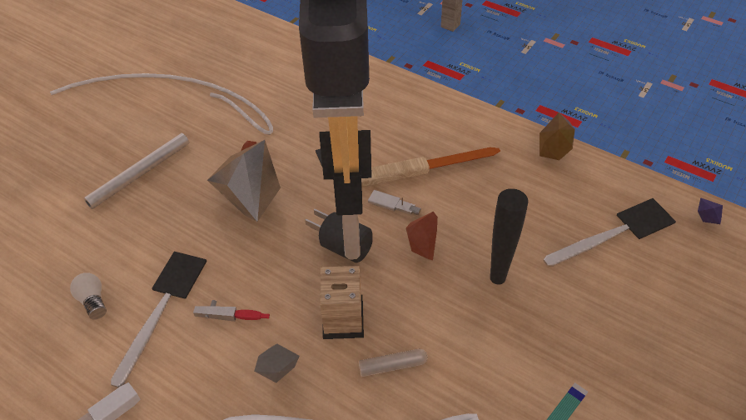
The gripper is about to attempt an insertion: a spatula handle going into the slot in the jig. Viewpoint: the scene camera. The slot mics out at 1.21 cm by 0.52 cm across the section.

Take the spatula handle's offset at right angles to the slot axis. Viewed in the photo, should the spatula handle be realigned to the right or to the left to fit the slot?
Left
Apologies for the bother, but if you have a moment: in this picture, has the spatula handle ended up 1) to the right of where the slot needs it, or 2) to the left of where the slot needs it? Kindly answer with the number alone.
1
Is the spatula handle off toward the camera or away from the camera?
away from the camera
